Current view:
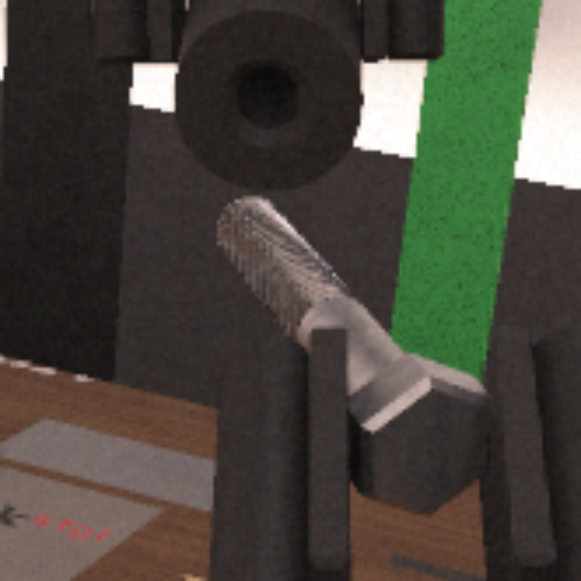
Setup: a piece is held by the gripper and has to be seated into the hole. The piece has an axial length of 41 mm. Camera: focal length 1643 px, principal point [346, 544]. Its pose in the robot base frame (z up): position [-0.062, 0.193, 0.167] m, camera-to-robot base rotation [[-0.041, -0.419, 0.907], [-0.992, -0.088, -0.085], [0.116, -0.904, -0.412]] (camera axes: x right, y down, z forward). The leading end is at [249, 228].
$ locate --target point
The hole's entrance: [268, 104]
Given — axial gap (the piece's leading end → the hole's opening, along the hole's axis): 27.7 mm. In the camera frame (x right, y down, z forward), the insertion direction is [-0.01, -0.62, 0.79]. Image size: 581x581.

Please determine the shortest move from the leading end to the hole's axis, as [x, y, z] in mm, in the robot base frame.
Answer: [0.1, -0.8, -0.6]
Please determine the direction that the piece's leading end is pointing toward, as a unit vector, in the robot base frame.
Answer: [0.94, 0.31, 0.10]
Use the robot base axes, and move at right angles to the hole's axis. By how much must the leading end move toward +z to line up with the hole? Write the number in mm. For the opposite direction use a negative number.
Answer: -0.6
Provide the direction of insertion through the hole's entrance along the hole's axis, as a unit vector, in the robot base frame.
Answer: [0.97, -0.01, 0.23]
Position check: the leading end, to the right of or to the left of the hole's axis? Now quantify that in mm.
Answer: left, 0.8 mm
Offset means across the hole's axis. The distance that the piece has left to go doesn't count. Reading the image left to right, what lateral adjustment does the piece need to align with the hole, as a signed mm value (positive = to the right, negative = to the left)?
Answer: +0.8 mm
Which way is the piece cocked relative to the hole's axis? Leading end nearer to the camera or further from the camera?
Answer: further
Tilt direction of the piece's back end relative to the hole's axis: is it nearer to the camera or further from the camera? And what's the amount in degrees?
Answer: nearer, 7.4 deg
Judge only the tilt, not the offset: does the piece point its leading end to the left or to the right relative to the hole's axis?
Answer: left
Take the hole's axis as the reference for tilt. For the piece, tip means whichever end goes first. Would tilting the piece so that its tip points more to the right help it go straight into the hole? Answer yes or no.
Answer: yes
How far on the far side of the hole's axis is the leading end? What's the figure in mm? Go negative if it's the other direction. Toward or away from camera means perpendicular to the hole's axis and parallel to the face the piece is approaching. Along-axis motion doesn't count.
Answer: -0.7
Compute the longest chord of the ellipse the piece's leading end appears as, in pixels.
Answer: 68 px
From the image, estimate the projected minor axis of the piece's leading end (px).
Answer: 61 px
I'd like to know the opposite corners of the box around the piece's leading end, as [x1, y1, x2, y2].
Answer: [216, 196, 281, 260]
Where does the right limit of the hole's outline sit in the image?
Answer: [300, 107]
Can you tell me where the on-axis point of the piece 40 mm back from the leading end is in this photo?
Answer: [426, 446]
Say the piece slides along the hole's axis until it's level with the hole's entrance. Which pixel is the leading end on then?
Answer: [260, 96]
